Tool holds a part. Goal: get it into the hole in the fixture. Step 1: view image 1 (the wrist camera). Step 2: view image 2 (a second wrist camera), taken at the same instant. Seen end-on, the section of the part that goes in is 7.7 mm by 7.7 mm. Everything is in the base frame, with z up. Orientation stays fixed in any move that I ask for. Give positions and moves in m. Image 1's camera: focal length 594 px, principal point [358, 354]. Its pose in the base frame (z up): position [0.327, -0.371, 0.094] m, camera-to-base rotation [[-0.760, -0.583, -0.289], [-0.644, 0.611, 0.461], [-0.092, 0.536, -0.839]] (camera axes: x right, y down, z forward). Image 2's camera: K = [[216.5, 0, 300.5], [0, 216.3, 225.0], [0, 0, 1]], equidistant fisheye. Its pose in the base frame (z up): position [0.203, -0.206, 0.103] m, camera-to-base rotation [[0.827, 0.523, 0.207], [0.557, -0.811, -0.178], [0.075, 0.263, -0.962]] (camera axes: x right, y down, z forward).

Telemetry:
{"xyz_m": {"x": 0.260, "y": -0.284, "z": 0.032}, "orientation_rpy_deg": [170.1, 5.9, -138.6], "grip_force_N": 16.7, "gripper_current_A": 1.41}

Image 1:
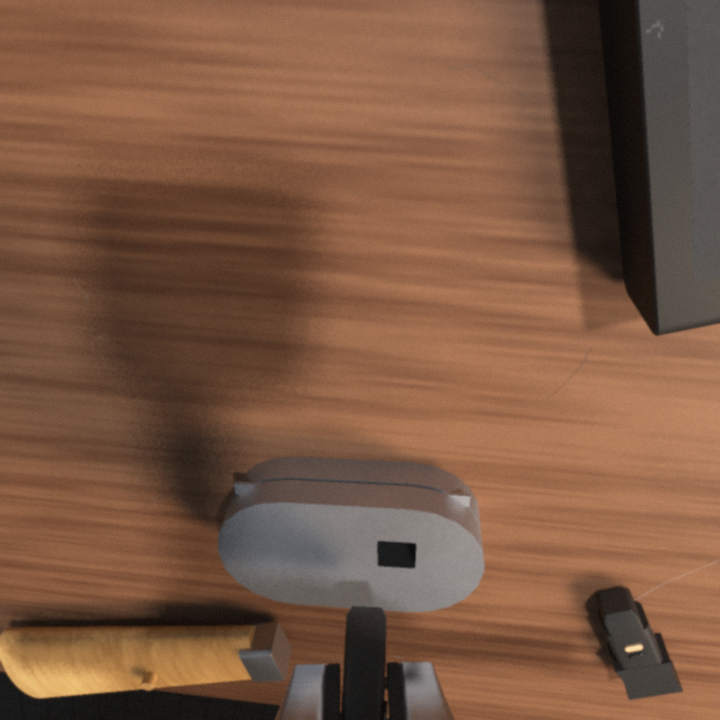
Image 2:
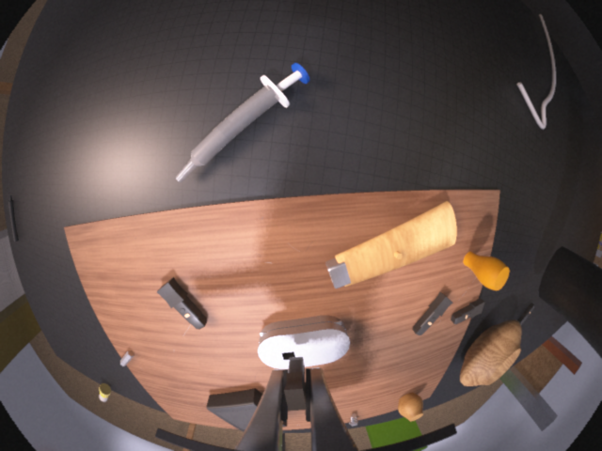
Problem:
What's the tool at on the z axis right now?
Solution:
0.032
